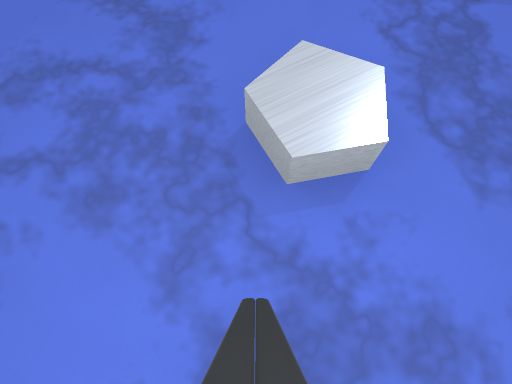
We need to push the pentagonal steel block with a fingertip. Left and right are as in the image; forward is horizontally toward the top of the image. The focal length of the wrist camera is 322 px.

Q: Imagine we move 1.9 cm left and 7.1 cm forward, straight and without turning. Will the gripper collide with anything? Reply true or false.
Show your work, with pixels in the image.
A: Path of the gripper's tip: [255, 304] to [212, 131]
Height above the table: 1.0 cm to 1.0 cm
Nothing is in the way.
Answer: false

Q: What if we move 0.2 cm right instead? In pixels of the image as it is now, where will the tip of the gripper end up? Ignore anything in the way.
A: [259, 304]

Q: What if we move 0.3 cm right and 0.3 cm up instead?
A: [265, 303]
